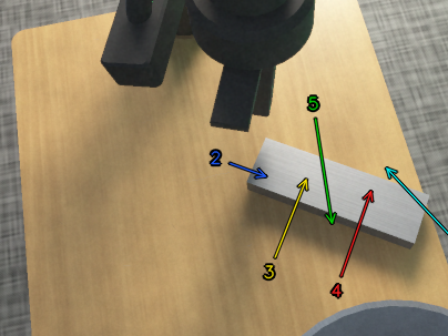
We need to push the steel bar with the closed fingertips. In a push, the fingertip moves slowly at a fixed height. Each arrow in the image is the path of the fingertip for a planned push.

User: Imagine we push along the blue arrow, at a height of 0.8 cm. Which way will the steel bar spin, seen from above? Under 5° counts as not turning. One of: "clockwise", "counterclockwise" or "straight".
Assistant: straight
